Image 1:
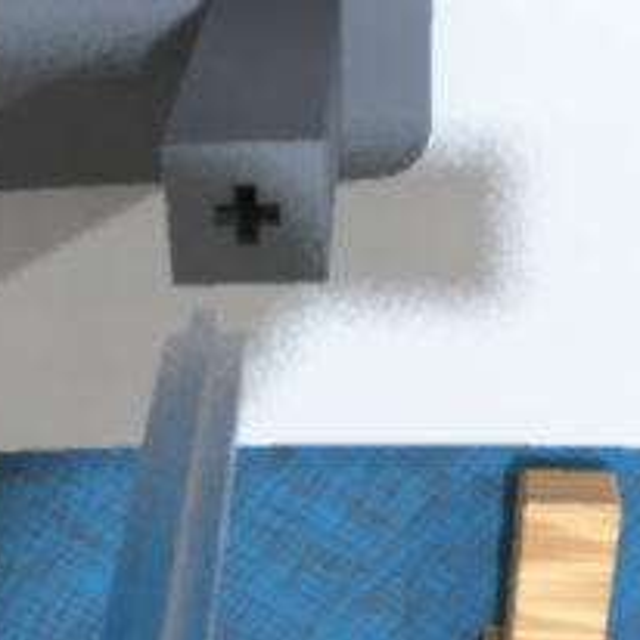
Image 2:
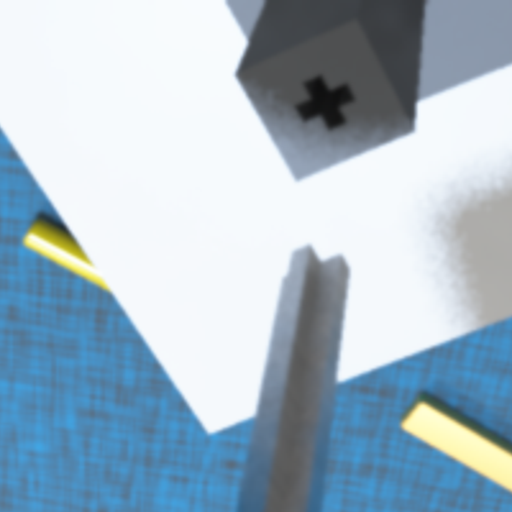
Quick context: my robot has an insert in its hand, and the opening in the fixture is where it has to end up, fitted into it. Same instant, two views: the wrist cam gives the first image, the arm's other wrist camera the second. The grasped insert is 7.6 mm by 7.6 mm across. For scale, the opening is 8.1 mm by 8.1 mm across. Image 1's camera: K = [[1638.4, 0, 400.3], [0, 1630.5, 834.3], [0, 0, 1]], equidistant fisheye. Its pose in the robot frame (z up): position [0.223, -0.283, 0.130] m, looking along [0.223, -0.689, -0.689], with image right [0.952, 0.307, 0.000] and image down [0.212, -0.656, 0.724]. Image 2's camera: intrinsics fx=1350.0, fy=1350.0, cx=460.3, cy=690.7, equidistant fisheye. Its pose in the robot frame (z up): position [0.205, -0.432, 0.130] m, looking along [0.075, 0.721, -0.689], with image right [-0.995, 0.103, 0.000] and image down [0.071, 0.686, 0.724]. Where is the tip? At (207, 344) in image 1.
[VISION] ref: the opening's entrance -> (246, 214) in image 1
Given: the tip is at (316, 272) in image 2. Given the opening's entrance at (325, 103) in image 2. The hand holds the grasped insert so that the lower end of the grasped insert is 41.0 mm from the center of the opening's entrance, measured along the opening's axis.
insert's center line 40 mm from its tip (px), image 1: (165, 591)
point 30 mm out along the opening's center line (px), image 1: (223, 336)
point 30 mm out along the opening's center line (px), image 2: (303, 194)
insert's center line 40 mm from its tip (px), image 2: (280, 500)
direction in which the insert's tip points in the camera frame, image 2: [0.00, -0.75, 0.66]
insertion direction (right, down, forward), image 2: [0.00, -0.72, 0.69]
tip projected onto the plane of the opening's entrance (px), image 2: (342, 133)
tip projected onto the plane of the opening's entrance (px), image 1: (242, 174)
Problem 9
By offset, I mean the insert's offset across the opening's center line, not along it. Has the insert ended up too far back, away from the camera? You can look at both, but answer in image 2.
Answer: Yes
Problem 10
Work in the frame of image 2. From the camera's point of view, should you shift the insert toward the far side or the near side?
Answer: The near side
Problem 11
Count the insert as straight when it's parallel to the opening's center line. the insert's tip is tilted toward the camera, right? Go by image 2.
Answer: yes
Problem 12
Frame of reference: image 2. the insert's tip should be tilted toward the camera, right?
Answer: no
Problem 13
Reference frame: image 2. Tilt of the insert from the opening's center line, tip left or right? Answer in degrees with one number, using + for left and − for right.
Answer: 0
